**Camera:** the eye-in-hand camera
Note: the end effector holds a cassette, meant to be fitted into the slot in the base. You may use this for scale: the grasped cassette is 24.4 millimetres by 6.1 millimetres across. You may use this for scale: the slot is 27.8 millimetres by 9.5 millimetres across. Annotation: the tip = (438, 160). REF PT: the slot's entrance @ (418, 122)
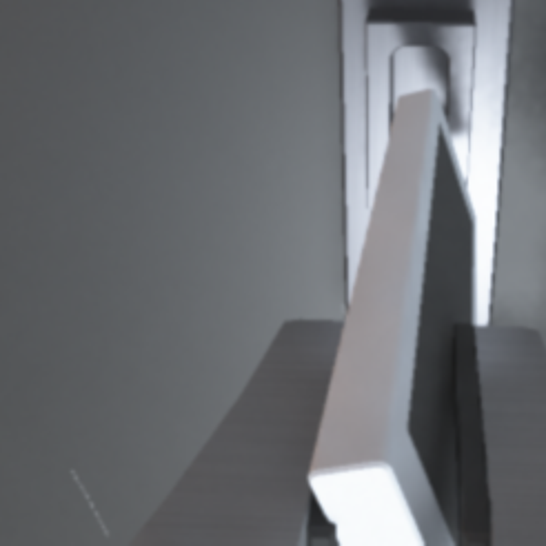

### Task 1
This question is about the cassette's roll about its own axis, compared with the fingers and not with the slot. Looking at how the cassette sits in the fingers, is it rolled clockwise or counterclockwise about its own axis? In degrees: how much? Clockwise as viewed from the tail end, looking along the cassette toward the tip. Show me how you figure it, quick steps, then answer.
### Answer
Across its tip, its midline runs from (419, 164) to (457, 155)
Square in the fingers, that would run from (418, 158) to (458, 161)
So it's rolled about 18° counterclockwise
Answer: 18° counterclockwise
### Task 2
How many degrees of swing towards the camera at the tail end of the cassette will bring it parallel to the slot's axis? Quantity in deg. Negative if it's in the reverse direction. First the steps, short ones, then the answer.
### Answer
Tip at (438, 160)
50 mm back along its center line: (409, 467)
If it were straight, that would be at (437, 472)
The difference has a component of 3.1 px towards the camera
At about 8.07 px/mm, that's 3.1 / 8.07 = 0.4 mm
Its tail end leans asin(0.4 / 50) = 0° that way
Answer: 0
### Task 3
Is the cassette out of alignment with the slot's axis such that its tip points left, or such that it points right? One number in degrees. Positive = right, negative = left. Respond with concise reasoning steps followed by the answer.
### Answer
Tip at (438, 160)
50 mm back along its center line: (409, 467)
If it were straight, that would be at (437, 472)
The difference has a component of 28.4 px left
At about 11.52 px/mm, that's 28.4 / 11.52 = 2.5 mm
Its tail end leans asin(2.5 / 50) = 3° that way, so its tip points right
Answer: 3
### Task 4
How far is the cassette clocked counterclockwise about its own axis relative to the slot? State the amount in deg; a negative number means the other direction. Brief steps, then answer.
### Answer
Across its tip, its midline runs from (419, 164) to (457, 155)
Matched to the slot, that would run from (418, 158) to (458, 161)
So it's rolled about 18° counterclockwise
Answer: 18
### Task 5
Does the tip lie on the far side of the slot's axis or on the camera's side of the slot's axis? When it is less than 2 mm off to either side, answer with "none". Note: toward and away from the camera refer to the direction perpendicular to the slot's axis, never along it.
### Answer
none
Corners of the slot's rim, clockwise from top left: (391, 46), (449, 48), (444, 192), (390, 191)
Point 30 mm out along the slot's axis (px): (411, 236)
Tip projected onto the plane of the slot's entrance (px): (438, 122)
